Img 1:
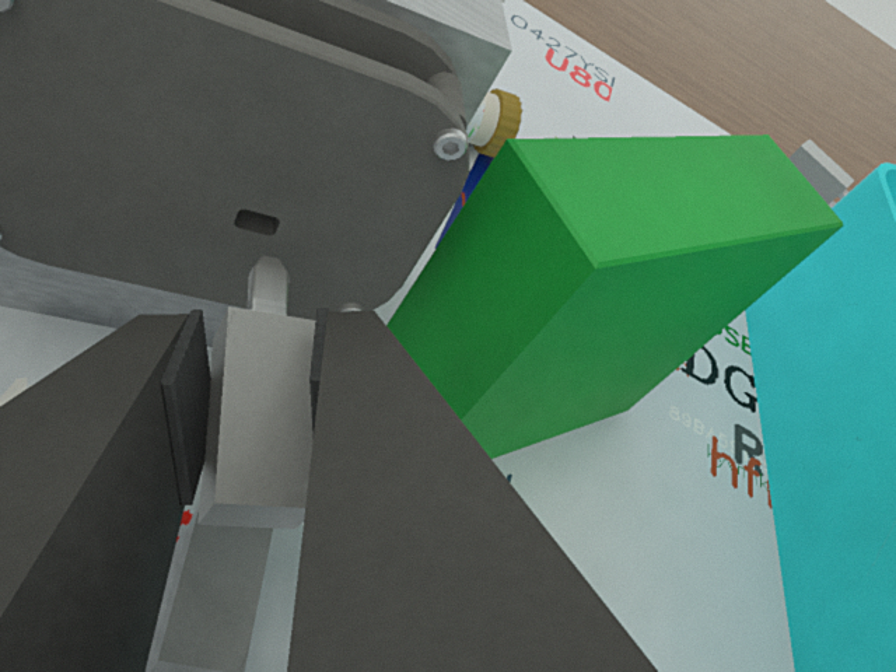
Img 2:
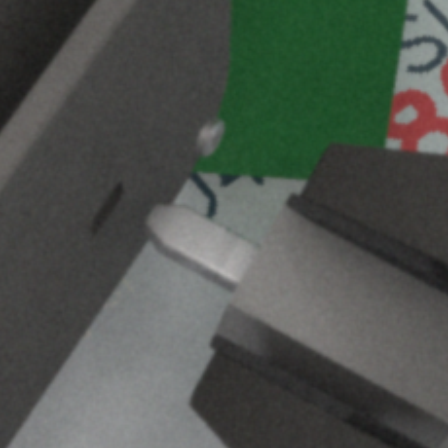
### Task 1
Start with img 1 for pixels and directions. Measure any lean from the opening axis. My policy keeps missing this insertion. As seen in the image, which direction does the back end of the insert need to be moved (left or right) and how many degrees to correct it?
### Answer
Left, 2 degrees
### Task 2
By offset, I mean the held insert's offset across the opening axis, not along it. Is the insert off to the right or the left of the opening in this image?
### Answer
The right
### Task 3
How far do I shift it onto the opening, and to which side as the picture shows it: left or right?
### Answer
2.2 mm to the left
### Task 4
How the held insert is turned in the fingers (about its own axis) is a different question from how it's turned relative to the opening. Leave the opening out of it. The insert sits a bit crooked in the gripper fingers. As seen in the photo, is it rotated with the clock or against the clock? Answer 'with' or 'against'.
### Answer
with
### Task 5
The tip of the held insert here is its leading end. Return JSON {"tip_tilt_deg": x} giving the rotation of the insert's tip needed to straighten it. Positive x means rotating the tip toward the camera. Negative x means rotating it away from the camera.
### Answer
{"tip_tilt_deg": -10}
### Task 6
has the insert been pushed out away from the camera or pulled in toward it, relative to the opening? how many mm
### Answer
pushed out away from the camera, 3.9 mm
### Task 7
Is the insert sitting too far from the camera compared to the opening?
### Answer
Yes
